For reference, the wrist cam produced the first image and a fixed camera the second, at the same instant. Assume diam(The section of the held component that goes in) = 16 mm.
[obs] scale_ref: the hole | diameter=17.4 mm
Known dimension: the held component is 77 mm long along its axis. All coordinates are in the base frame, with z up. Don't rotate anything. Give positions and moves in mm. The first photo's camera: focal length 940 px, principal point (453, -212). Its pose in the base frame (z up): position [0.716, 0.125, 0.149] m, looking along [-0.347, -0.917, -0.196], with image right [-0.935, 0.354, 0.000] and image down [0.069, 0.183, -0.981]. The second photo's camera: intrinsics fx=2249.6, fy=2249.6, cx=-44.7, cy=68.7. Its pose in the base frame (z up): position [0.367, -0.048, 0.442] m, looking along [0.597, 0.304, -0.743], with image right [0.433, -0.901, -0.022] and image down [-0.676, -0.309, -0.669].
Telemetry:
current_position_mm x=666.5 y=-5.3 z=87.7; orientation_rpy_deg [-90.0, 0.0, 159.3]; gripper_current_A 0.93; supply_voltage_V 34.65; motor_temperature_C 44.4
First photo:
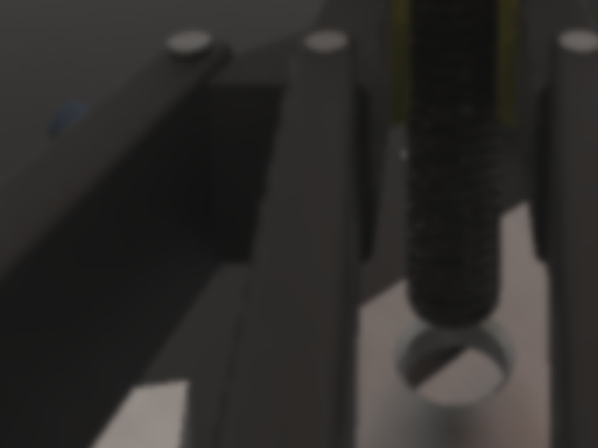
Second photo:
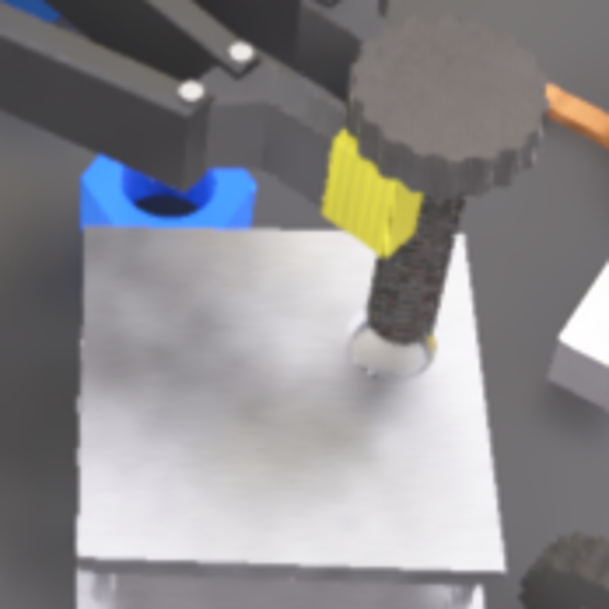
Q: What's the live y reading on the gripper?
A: -5.3
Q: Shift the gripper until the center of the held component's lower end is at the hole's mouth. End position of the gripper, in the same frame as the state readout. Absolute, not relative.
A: x=666.7 y=-4.3 z=77.7
